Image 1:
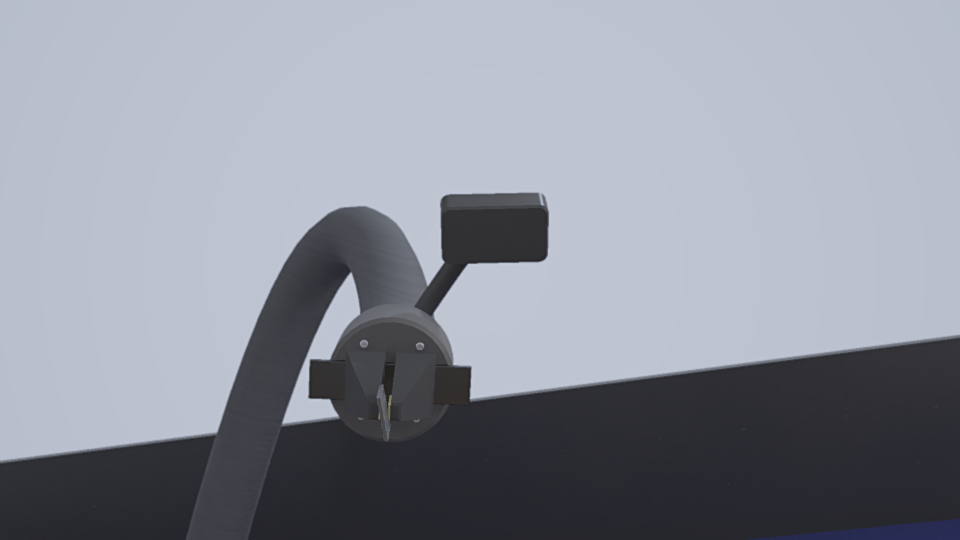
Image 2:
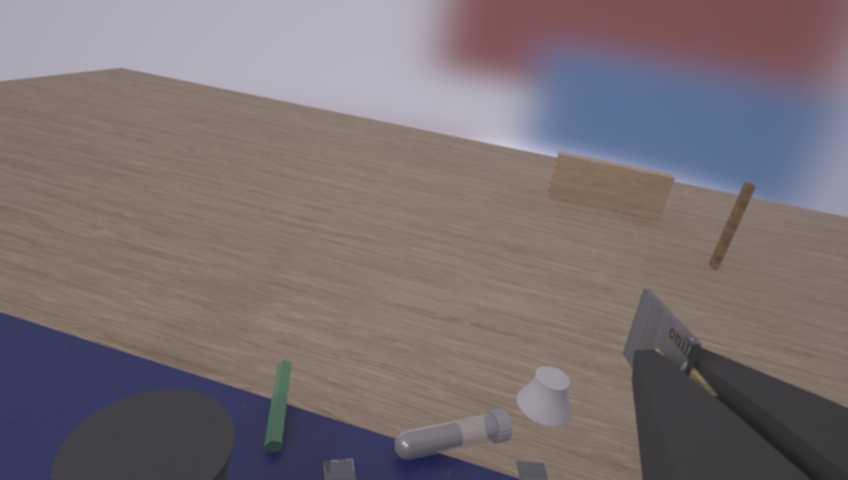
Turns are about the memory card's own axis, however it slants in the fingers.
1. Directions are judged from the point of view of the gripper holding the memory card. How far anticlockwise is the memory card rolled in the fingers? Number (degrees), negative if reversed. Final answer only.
-12

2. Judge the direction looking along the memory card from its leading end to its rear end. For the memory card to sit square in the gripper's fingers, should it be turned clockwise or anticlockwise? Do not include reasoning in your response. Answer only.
Clockwise

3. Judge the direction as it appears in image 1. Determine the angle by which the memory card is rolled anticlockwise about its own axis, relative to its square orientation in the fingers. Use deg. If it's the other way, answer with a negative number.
12

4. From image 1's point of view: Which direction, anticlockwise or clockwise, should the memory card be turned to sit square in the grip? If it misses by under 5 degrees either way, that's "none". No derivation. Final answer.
Clockwise
